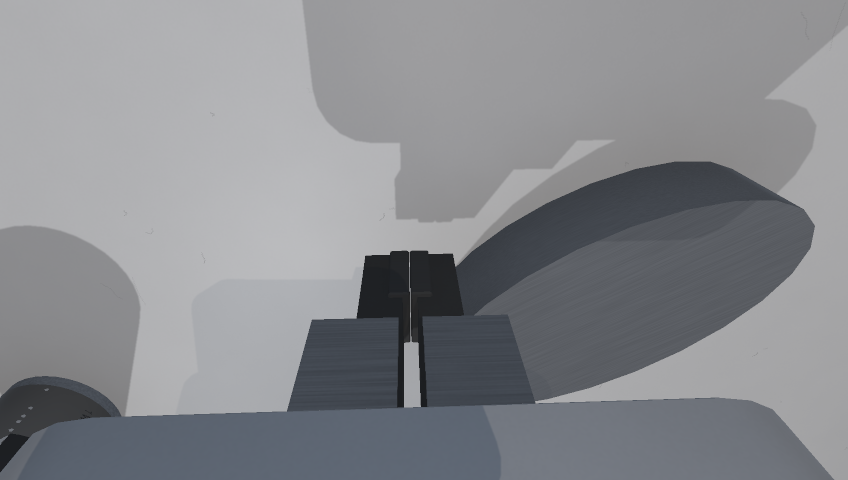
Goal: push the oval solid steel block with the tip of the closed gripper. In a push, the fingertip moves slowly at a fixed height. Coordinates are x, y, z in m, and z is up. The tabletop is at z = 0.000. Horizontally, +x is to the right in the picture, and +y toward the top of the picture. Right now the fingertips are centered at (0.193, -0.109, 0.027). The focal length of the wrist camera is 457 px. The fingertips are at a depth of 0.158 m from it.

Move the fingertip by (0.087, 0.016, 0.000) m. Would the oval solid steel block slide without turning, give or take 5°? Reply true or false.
false

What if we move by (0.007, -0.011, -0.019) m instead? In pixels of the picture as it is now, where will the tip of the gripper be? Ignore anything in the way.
(426, 270)

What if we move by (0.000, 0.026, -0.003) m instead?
(408, 200)

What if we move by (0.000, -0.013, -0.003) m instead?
(410, 298)
